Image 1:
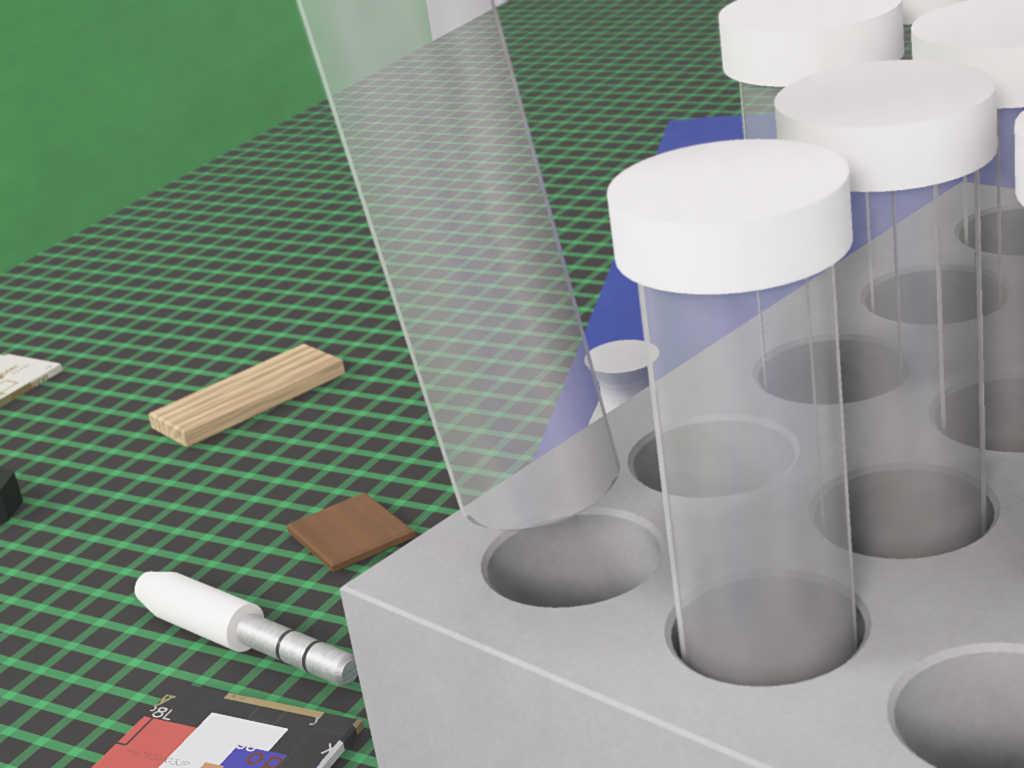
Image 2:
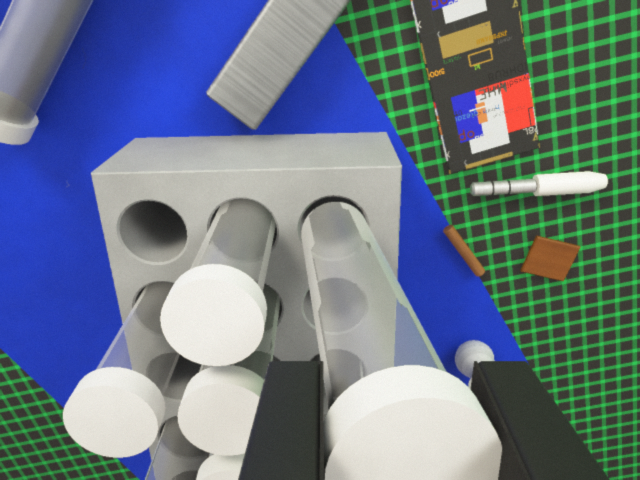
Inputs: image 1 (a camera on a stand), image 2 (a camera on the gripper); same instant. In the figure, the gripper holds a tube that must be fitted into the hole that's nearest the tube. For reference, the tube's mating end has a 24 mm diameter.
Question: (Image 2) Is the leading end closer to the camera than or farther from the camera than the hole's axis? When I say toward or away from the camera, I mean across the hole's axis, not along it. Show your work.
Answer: Image 2: leading end at (334, 233), hole at (333, 229)
Image 1: leading end at (540, 489), hole at (572, 554)
Let g be the gap along the axis, d the offset away from image 2's camera, and s the offset to the right in image 2
s ≈ 0.2 mm
In image 2 it looks 1.4 mm out along the axis: 0.4 g + 0.92 d = 1.4
In image 1 it looks 10.0 mm out along the axis: 0.85 g + 0.38 d + 0.36 s = 10.0
Solving: g = 13.7 mm, d = -4.4 mm
Answer: closer
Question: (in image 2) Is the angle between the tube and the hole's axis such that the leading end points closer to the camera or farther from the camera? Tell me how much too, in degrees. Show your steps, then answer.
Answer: If it were straight, the tube would be seen about 24° from end-on
It's seen about 20° from end-on
Its back end leans 24 - 20 = 4° closer to the camera, so its leading end points farther from the camera
Answer: 4° farther
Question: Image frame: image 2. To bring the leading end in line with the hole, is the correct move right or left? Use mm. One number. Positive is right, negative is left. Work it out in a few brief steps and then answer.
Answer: Leading end at (334, 233), hole at (333, 229)
Gap along the axis ≈ 13.6 mm
Pushed straight in, it lands at (333, 218)
Its miss has a component of 0.6 px right
Scale that way ≈ 2.6 px/mm
Offset = 0.6 / 2.6 = 0.2 mm
Answer: -0.2
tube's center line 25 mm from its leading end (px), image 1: (495, 336)
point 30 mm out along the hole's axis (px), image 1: (546, 375)
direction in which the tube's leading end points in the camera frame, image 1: [0.26, 0.87, 0.42]
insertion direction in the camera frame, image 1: [0.14, 0.89, 0.43]
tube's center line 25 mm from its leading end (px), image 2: (343, 259)
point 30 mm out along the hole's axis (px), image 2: (335, 265)
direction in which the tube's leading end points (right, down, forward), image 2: [-0.09, -0.34, 0.94]
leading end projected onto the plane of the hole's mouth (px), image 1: (553, 568)
